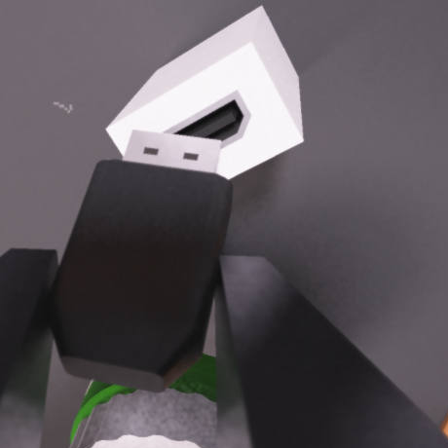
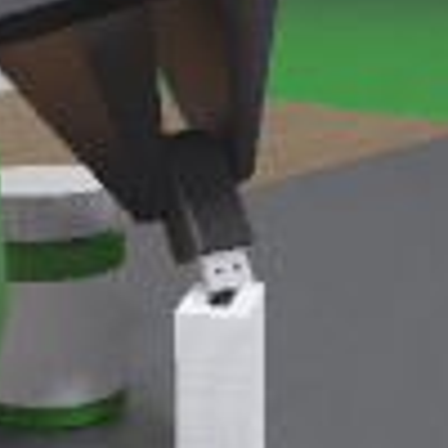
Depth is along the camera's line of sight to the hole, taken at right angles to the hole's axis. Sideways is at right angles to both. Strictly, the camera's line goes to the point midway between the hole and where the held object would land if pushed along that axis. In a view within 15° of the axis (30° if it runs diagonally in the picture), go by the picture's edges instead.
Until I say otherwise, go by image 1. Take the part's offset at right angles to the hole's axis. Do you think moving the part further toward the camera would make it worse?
No

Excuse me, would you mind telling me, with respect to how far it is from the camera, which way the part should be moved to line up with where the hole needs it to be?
Nearer the camera

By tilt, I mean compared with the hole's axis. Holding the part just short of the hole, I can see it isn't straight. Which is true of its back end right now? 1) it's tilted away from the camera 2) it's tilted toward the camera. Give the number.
1

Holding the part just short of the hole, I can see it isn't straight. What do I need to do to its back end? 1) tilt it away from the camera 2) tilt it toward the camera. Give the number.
2

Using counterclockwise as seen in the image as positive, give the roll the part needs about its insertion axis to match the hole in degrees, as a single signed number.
35.3

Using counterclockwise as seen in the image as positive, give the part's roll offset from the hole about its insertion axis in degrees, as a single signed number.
-35.3

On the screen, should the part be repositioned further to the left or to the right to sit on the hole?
It should be repositioned further to the right.
